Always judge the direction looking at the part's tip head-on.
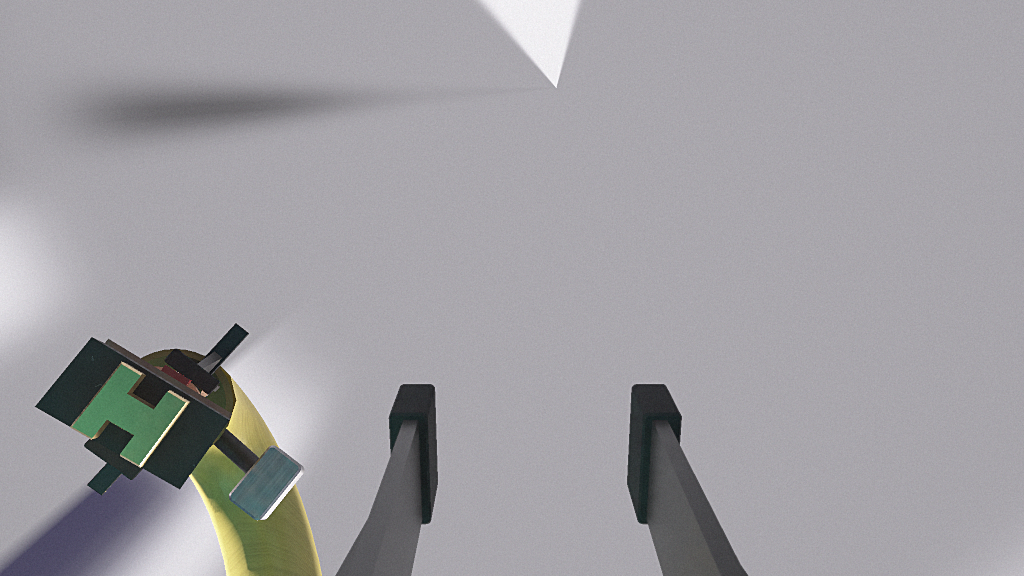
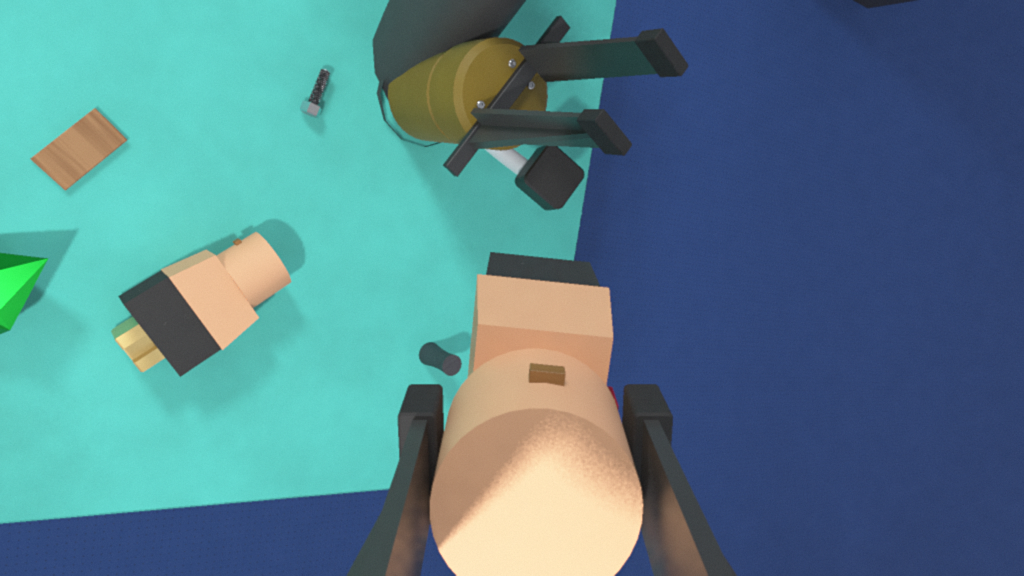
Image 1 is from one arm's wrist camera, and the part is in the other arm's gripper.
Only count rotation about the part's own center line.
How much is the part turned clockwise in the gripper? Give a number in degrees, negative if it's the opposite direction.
-5.9
